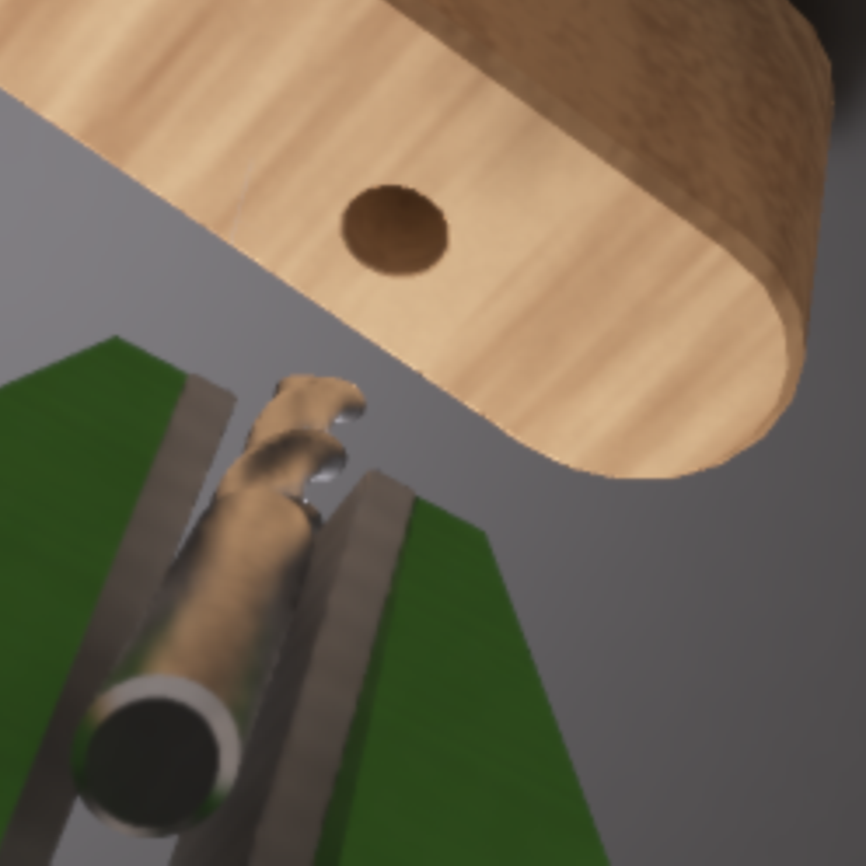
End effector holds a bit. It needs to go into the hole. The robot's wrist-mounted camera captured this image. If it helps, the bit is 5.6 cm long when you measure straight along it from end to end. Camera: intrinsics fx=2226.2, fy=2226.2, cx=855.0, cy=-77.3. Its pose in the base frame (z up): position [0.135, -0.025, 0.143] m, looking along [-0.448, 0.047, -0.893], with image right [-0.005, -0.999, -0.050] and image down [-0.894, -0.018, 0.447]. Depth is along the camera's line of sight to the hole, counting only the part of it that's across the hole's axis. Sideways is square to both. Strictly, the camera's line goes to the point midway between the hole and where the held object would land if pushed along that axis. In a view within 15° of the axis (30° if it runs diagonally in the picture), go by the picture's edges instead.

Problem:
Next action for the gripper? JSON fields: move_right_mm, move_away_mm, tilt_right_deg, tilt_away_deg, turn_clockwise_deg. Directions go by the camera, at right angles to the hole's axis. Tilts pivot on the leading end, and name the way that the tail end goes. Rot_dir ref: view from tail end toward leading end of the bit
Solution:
{"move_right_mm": 0.3, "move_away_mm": -2.5, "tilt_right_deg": 0, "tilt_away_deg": 29, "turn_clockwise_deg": 0}

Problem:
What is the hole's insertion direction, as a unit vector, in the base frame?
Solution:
[0.00, 0.00, -1.00]

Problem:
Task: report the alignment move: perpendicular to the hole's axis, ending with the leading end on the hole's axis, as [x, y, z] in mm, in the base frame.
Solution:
[2.2, -1.3, 0.0]

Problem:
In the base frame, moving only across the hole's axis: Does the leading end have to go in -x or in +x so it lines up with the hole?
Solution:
+x

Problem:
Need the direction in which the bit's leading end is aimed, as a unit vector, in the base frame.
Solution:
[-0.45, 0.19, -0.87]

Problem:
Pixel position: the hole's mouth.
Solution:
(395, 231)

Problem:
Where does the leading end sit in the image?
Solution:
(320, 398)

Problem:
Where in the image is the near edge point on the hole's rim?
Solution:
(412, 190)

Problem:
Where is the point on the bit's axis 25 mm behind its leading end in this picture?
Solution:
(268, 511)

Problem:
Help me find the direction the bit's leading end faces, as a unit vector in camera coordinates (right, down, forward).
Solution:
[-0.14, 0.01, 0.99]

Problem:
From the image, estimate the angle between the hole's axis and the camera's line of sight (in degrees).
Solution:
37°

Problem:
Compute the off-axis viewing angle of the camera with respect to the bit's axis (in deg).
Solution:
12°

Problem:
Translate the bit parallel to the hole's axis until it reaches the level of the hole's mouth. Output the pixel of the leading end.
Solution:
(378, 260)

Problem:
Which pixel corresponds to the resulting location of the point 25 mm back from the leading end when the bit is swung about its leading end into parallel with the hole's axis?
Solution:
(176, 746)

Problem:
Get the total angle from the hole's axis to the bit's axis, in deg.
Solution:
29°
